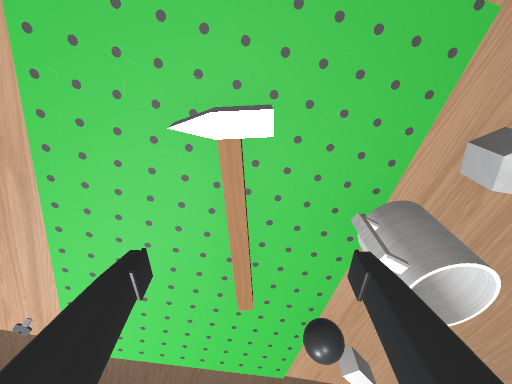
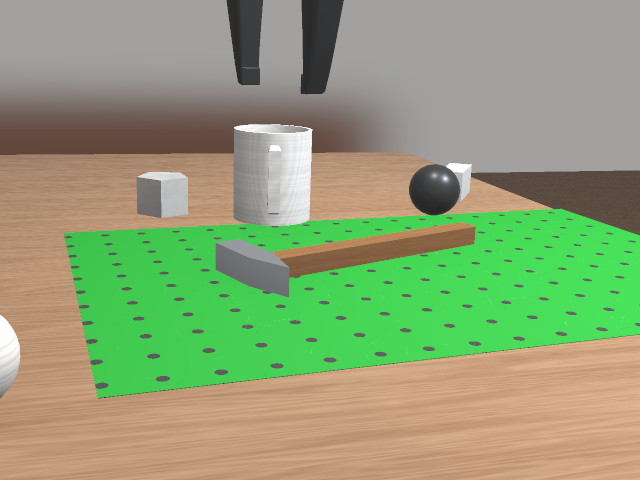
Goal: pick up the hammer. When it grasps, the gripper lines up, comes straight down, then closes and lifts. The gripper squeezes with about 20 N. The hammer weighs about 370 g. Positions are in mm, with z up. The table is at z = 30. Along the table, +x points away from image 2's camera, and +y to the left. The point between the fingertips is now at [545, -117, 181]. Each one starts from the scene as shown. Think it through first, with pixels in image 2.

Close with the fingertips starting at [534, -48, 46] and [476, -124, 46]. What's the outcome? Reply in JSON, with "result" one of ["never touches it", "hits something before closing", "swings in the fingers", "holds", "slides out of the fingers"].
Open fingertips: [192, 250] and [278, 273]
Their height above the table: 16 mm
Way in: a finger hits the hammer at [278, 265].
Answer: {"result": "hits something before closing"}

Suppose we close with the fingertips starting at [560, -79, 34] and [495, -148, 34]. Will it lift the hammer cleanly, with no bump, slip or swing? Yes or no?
Open fingertips: [232, 256] and [309, 282]
Their height above the table: 4 mm
Way in: clear.
The fingers overlap it by 20 mm from their tips.
Width at the pads: 53 mm
Once gripped, the pads press on it about 10° from head-on.
Weight: about 370 g
Center of mass: [271, 262], 10 mm horizontally from the middle of where it's gripped
The pads can hold that.
Answer: Yes

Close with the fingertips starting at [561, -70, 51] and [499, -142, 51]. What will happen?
Open fingertips: [222, 237] and [303, 259]
Their height above the table: 21 mm
Way in: clear.
The fingers overlap it by 3 mm from their tips.
They meet a corner or a slope.
That's too steep for friction to hold.
Answer: It slips out as the fingers close.

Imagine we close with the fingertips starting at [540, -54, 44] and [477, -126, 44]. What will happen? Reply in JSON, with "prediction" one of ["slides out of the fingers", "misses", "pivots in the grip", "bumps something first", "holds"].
Open fingertips: [200, 250] and [281, 275]
Their height above the table: 14 mm
Way in: a finger hits the hammer at [278, 265].
Answer: {"prediction": "bumps something first"}

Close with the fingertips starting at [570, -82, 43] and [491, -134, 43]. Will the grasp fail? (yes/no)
Open fingertips: [237, 244] and [293, 271]
Their height above the table: 13 mm
Way in: clear.
The fingers overlap it by 11 mm from their tips.
Width at the pads: 20 mm
Once gripped, the pads press on it head-on.
Weight: about 370 g
Center of mass: [271, 262], 5 mm horizontally from the middle of where it's gripped
The pads can hold that.
Answer: no
